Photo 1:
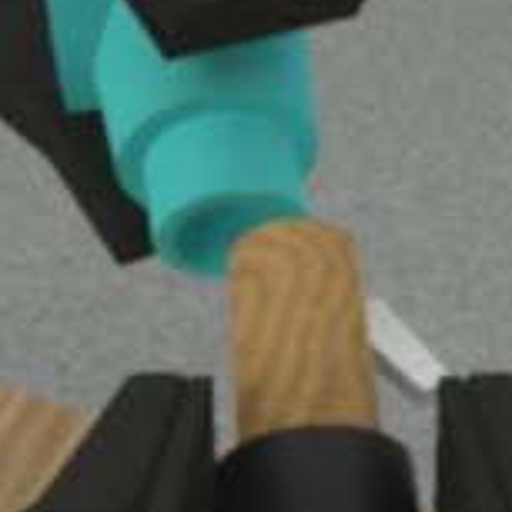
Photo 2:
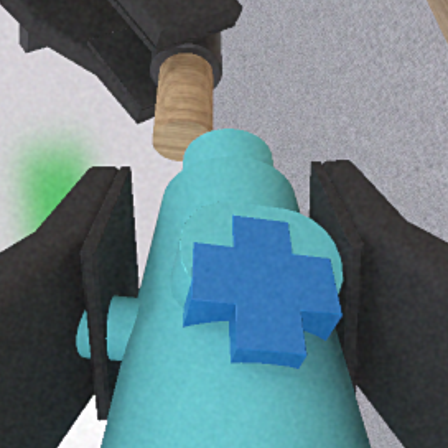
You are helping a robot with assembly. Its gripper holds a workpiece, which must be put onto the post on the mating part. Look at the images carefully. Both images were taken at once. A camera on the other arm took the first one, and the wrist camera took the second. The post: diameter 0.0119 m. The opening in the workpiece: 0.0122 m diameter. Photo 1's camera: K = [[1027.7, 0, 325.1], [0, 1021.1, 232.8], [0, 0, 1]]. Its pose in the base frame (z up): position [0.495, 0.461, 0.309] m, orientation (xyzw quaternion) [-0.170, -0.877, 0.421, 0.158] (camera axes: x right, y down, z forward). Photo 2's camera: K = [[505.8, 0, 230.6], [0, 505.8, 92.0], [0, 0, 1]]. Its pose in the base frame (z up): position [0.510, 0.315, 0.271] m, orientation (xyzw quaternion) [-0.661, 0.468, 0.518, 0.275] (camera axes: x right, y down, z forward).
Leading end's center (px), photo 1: (233, 237)
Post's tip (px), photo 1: (293, 257)
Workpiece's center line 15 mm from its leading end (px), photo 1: (213, 125)
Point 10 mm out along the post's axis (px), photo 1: (286, 173)
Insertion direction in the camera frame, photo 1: [0.09, 0.81, -0.58]
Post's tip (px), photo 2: (182, 142)
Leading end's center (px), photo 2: (227, 161)
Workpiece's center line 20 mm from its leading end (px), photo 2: (230, 257)
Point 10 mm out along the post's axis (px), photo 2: (180, 184)
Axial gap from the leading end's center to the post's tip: 8 mm
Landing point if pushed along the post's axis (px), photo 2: (226, 129)
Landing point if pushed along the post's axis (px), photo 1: (236, 303)
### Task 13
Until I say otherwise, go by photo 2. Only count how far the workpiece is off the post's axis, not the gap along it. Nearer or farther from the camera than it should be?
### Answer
nearer
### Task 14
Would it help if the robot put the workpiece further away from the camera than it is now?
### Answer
Yes
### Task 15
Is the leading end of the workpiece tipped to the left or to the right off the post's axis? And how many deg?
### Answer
Right, 1 degree
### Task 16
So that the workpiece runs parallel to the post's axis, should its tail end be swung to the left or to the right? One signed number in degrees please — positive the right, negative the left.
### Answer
1
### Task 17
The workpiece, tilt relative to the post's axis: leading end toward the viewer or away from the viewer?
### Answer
Away
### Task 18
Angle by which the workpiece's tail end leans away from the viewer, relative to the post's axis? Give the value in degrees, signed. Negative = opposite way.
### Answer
-6
